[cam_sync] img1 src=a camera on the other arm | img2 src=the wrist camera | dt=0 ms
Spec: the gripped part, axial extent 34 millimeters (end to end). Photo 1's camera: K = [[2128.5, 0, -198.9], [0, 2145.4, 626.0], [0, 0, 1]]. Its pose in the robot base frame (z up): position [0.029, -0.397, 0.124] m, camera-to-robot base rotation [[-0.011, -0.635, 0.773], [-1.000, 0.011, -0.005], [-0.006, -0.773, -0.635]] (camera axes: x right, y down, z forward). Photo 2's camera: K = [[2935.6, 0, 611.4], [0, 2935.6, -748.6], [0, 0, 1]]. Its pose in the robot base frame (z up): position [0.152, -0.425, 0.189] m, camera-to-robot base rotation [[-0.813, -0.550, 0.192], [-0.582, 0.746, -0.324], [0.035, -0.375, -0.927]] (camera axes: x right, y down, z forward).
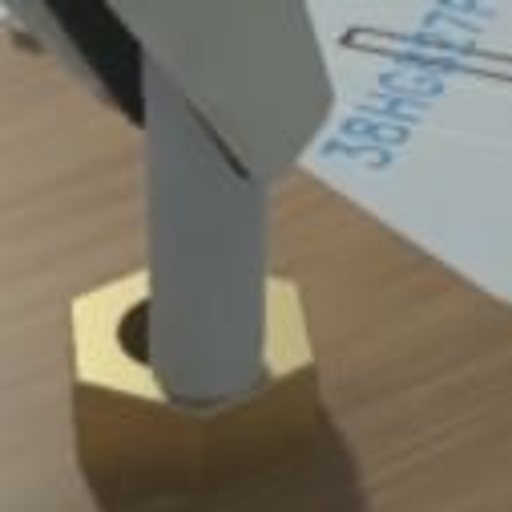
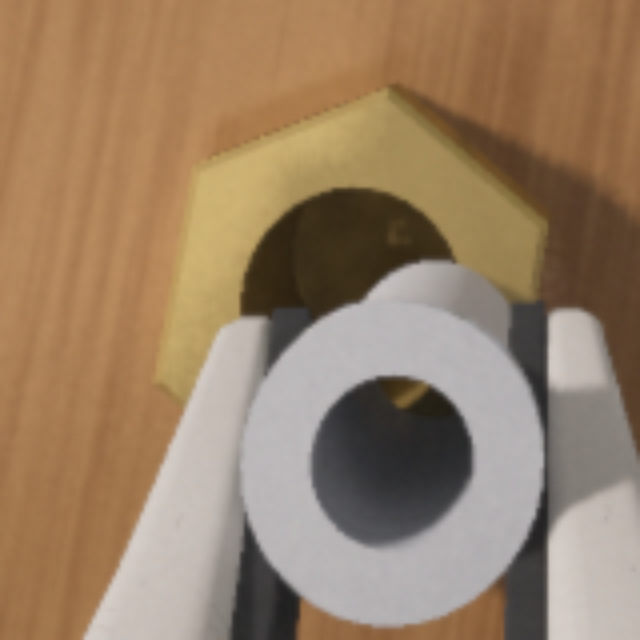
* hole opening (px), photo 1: (188, 330)
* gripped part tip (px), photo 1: (206, 363)
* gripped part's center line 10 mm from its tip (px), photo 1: (207, 242)
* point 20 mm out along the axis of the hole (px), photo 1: (187, 78)
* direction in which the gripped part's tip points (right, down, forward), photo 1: [0.13, 0.72, 0.68]
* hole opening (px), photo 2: (351, 304)
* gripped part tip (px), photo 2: (434, 351)
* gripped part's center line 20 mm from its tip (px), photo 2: (412, 409)
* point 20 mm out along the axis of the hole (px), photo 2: (315, 354)
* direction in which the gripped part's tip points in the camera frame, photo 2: [-0.01, 0.25, 0.97]
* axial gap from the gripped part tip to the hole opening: 0.1 mm
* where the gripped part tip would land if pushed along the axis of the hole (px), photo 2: (434, 350)
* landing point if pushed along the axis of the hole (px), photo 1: (206, 365)

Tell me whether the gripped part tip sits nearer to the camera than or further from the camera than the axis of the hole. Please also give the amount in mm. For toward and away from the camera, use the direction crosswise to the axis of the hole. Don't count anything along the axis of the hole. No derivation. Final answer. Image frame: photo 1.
4.2 mm nearer

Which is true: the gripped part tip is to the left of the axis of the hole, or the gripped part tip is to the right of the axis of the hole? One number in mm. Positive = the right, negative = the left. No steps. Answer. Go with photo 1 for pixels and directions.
1.3

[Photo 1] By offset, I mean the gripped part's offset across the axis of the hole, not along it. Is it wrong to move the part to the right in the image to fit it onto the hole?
Yes
